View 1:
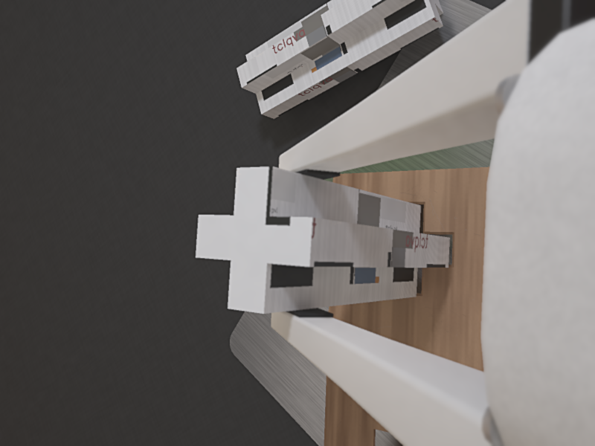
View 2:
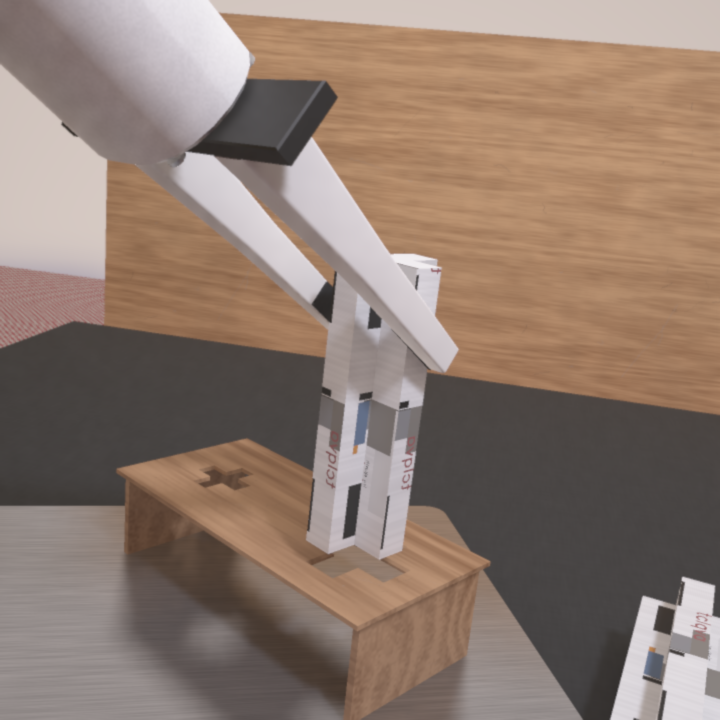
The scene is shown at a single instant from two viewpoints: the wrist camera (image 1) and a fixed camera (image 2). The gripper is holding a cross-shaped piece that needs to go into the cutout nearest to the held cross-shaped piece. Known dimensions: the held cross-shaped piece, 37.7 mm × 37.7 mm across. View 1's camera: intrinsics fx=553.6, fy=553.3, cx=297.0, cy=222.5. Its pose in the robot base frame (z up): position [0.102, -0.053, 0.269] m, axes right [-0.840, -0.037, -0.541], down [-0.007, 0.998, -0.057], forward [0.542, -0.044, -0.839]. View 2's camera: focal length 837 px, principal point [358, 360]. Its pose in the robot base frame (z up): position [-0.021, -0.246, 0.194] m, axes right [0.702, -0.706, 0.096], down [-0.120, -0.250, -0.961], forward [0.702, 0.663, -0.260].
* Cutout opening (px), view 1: [407, 248]
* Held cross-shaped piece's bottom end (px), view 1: [404, 250]
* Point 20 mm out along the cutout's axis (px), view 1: [389, 247]
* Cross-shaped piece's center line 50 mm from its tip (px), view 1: [348, 246]
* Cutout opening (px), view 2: [358, 554]
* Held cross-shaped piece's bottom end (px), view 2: [354, 533]
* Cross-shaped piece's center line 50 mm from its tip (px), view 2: [370, 407]
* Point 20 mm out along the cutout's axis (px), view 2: [363, 505]
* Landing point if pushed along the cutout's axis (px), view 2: [352, 554]
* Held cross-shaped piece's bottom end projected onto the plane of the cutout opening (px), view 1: [412, 250]
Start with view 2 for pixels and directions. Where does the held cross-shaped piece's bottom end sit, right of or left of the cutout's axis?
Left
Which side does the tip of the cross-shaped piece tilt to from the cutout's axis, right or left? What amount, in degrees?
Left, 1°
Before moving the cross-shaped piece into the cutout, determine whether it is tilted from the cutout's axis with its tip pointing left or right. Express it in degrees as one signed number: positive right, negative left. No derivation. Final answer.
-1
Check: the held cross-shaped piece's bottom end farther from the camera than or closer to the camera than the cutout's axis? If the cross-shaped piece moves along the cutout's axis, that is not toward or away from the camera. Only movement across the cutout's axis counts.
Closer
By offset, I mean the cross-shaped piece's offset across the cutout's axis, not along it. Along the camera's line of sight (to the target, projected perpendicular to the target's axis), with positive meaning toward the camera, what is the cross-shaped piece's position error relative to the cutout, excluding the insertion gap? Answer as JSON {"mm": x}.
{"mm": 0.9}
